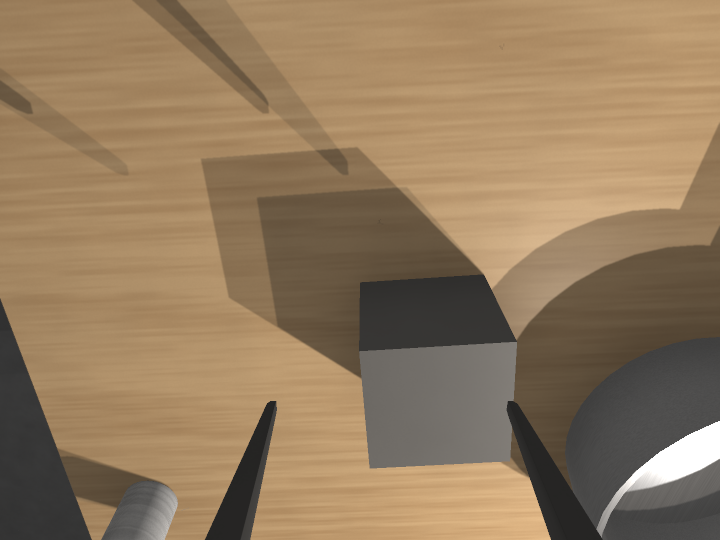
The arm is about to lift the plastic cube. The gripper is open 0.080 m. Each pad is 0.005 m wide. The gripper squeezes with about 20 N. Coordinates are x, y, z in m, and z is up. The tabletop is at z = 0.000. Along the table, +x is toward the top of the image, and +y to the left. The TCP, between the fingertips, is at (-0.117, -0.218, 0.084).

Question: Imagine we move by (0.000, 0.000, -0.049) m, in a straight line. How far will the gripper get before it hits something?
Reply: About 0.025 m

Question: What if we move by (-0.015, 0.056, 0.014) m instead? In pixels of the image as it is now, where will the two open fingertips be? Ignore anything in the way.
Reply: (106, 468) and (344, 469)

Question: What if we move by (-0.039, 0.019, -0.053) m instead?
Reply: (258, 398) and (429, 398)

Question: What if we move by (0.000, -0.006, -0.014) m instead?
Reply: (297, 380) and (512, 380)

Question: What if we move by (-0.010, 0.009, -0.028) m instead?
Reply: (266, 379) and (463, 380)

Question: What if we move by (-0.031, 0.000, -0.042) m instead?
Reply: (295, 400) and (475, 400)

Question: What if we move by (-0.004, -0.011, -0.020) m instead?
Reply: (313, 379) and (520, 380)

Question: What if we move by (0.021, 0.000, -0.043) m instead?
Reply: (289, 295) and (486, 295)

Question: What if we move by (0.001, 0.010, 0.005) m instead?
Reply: (243, 412) and (480, 412)
